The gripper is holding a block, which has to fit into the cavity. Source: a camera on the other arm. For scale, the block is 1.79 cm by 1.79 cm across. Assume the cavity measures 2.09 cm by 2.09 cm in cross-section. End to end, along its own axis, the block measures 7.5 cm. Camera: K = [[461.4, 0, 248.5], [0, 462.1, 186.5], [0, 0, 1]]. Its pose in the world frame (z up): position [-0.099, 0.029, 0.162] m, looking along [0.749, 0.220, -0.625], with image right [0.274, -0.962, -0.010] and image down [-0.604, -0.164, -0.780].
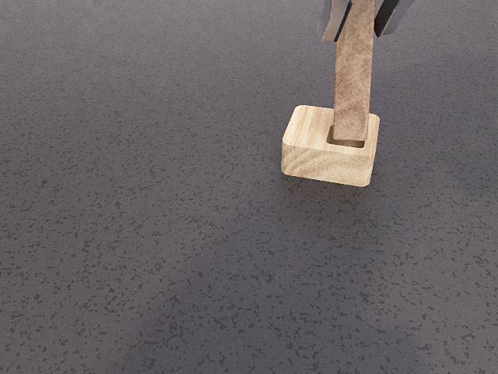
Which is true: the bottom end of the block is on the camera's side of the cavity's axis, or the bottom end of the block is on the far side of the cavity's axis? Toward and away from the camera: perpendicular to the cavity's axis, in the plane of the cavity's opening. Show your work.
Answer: Leading end at (350, 135), cavity at (346, 136)
Gap along the axis ≈ 2.7 mm
Pushed straight in, it lands at (350, 139)
Its miss has a component of 3.1 px towards the camera
Scale that way ≈ 0.95 px/mm
Offset = 3.1 / 0.95 = 3.3 mm
Answer: camera's side
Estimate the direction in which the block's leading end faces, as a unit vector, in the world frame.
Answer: [-0.21, -0.11, -0.97]
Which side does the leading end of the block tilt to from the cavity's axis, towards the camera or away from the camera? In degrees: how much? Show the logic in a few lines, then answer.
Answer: If it were straight, the block would be seen about 58° from end-on
It's seen about 71° from end-on
Its top leans 71 - 58 = 13° away from the camera, so its leading end points towards the camera
Answer: towards, 13°
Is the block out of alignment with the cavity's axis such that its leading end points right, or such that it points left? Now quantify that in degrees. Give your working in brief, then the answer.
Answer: Leading end at (350, 135)
50 mm back along its center line: (354, 42)
If it were straight, that would be at (363, 48)
The difference has a component of 10.0 px left
At about 2.05 px/mm, that's 10.0 / 2.05 = 4.9 mm
Its top leans asin(4.9 / 50) = 6° that way, so its leading end points right
Answer: right, 6°
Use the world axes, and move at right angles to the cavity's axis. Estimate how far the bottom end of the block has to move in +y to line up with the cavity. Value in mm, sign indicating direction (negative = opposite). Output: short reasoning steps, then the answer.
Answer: Move right ≈ -2.2 mm, along [0.04, -1.00, 0.00]
Move away from the camera ≈ 3.3 mm, along [1.00, 0.04, 0.00]
y: -2.2 × -1.0 + 3.3 × 0.04 = 2.3 mm
Answer: 2.3
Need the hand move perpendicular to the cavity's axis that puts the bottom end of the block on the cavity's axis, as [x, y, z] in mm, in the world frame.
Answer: [3.2, 2.3, 0.0]
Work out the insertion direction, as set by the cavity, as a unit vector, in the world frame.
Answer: [0.00, 0.00, -1.00]
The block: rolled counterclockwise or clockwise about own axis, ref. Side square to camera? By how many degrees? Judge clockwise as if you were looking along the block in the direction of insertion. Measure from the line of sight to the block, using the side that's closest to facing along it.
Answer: clockwise, 3°
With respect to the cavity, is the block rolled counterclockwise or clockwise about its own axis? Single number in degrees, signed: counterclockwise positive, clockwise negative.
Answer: 1
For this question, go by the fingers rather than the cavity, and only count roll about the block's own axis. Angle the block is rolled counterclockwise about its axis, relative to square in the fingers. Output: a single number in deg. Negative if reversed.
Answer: -29
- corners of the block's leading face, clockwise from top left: (337, 130), (366, 131), (365, 141), (334, 140)
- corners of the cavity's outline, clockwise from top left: (330, 124), (367, 129), (363, 148), (325, 143)
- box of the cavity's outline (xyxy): [325, 124, 367, 148]
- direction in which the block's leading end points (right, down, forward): [0.05, 0.90, 0.43]
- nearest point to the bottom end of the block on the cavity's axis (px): (347, 132)
